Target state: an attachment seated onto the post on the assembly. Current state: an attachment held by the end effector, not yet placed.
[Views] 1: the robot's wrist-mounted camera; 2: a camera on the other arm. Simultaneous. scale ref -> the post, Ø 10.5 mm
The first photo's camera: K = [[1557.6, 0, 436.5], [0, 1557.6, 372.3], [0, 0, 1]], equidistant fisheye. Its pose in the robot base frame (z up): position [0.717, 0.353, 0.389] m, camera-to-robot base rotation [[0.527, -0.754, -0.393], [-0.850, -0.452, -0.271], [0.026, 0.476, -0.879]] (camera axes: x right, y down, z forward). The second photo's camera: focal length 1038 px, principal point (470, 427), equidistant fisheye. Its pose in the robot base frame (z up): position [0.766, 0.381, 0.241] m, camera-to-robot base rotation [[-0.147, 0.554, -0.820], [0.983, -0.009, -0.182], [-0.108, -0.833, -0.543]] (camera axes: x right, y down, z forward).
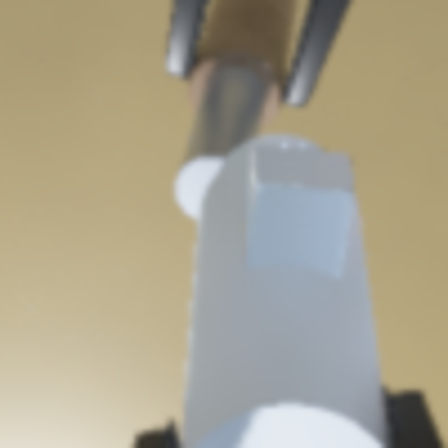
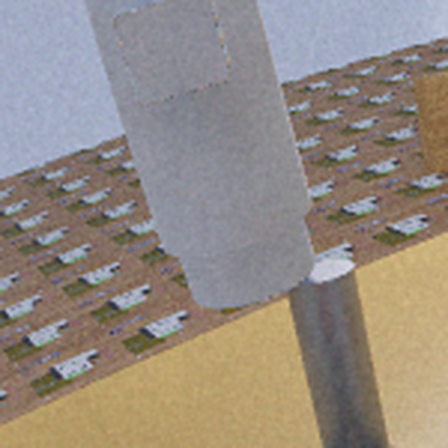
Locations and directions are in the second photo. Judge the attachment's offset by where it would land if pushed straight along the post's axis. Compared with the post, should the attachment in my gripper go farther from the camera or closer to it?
It should go farther from the camera.
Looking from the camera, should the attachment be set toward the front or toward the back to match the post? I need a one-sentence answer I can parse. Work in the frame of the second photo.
It should be set toward the back.
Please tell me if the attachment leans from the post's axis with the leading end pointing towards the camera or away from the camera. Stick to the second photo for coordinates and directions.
Away
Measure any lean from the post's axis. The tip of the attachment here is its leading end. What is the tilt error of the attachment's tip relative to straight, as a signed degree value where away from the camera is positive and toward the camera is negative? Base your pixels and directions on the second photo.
+4°
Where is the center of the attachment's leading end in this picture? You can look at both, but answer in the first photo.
(278, 193)
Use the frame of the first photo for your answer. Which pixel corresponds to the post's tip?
(212, 190)
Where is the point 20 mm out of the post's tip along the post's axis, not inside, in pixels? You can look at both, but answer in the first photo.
(196, 261)
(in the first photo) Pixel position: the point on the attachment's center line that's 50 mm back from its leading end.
(283, 374)
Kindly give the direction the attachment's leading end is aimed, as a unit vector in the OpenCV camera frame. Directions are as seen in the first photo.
[-0.10, -0.51, 0.85]
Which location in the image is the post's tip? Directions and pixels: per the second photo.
(318, 271)
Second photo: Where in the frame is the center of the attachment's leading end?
(254, 279)
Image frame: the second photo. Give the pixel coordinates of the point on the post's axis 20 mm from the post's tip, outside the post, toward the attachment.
(292, 139)
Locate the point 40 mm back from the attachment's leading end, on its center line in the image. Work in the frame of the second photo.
(175, 13)
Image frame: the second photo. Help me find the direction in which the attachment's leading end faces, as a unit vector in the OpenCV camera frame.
[0.19, 0.83, 0.53]
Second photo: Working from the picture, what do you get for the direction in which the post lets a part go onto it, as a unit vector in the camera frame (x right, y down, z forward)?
[0.14, 0.88, 0.45]
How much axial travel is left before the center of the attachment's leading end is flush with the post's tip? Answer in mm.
1.4 mm
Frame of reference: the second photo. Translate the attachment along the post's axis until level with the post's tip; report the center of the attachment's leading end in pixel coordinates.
(256, 288)
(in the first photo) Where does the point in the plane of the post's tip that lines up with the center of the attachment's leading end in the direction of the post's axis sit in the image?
(278, 189)
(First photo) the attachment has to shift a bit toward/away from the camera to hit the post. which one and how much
away, 2.2 mm
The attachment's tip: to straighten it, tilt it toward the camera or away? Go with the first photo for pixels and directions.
Toward, by 5°.
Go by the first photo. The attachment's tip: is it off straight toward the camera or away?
Away, by 5°.
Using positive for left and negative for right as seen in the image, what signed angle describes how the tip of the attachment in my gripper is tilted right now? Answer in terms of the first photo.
4°
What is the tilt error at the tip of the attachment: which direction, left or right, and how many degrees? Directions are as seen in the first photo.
Left, 4°
